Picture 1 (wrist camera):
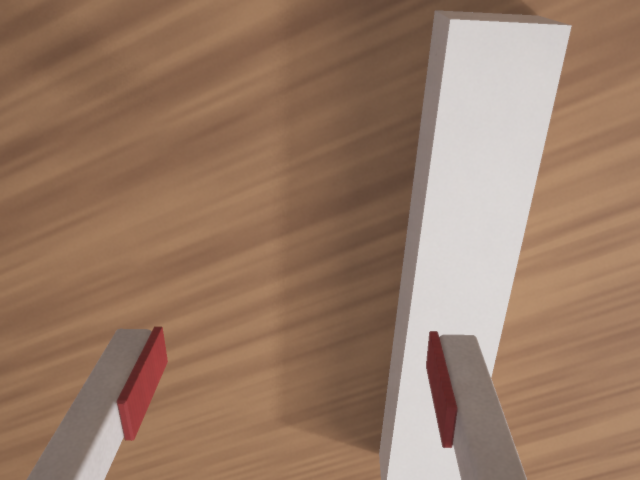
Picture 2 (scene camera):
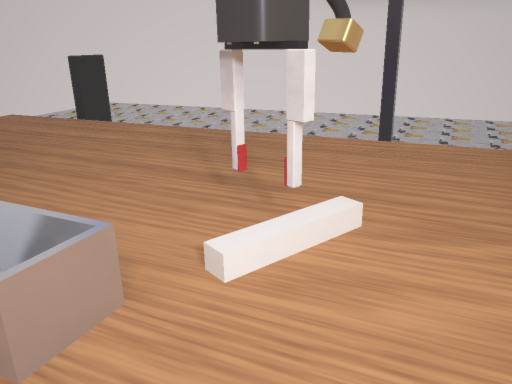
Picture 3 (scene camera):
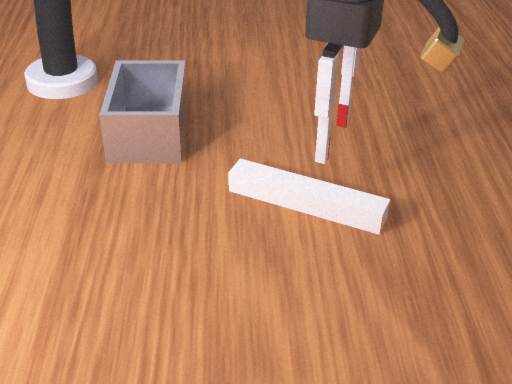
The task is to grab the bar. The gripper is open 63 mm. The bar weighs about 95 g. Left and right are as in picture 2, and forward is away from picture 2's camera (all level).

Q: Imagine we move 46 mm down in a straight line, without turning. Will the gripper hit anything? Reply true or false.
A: true
